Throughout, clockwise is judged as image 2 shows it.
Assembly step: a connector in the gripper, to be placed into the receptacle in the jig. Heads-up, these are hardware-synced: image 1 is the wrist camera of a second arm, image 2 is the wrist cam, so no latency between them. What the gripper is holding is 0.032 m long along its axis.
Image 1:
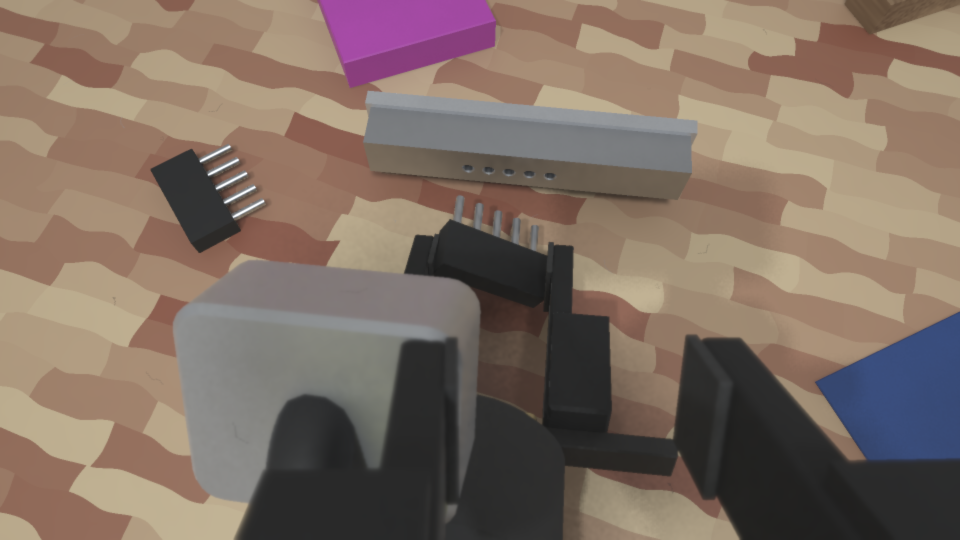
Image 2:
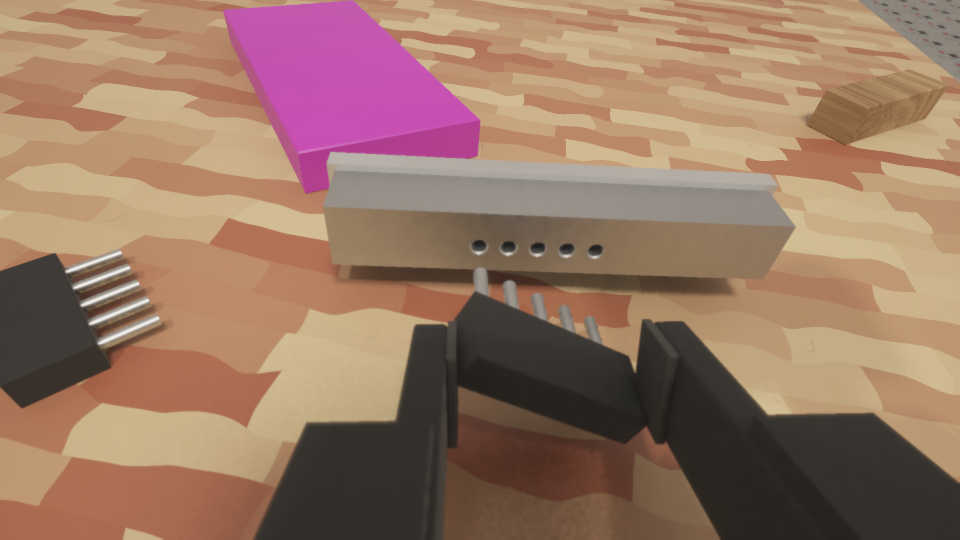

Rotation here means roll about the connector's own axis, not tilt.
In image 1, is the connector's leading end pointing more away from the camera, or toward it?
Away
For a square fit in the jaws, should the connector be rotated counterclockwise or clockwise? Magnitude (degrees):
Counterclockwise, 29.4°
